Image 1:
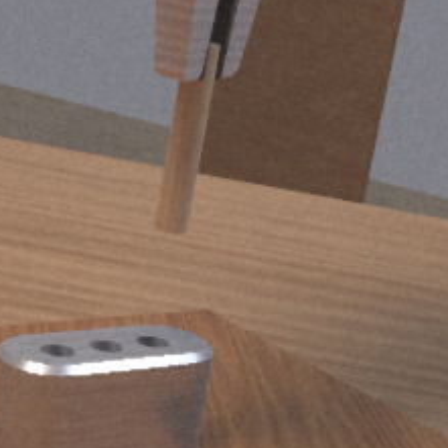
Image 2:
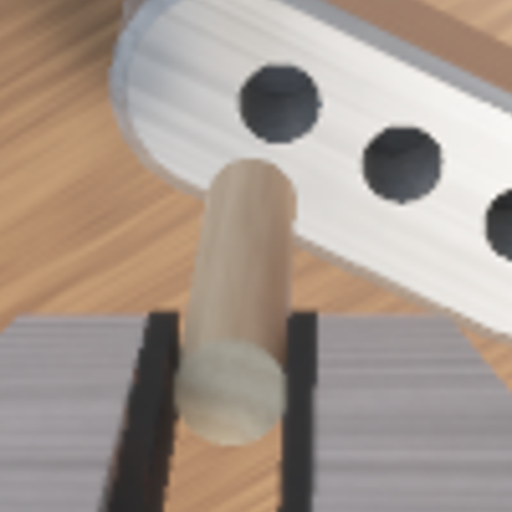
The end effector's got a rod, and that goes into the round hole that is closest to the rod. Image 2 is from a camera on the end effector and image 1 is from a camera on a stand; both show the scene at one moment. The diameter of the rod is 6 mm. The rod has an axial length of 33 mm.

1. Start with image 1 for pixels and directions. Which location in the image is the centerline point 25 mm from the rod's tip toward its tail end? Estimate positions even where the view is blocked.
(195, 89)
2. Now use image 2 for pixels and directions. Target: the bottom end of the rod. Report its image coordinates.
(251, 201)
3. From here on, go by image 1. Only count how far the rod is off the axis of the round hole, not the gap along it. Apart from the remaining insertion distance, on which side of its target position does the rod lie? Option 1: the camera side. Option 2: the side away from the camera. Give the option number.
2
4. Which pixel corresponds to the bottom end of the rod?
(170, 229)
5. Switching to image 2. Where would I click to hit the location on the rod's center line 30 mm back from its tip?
(232, 371)
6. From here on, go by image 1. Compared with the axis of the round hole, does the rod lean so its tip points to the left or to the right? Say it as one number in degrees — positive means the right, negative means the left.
-0.9
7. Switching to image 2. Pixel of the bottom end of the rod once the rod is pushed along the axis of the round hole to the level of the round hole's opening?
(250, 116)
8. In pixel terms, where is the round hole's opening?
(279, 103)
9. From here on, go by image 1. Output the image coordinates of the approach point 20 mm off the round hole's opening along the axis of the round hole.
(169, 236)
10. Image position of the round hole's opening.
(152, 342)
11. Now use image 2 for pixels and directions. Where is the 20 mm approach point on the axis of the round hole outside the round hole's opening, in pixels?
(283, 184)
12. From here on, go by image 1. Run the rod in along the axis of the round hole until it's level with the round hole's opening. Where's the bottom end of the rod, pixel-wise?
(153, 337)
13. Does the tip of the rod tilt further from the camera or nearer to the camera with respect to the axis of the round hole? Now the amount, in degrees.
Nearer, 1.8°
